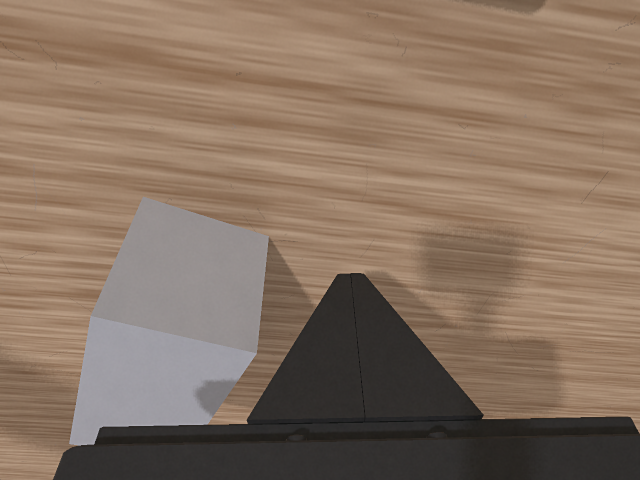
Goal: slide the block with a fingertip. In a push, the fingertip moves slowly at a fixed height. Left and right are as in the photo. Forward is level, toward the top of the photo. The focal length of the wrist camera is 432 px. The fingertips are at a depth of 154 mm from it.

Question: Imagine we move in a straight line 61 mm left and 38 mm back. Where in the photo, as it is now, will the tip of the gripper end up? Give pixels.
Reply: [200, 337]

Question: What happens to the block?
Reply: It slides, and turns counterclockwise by about 25° (seen from above).
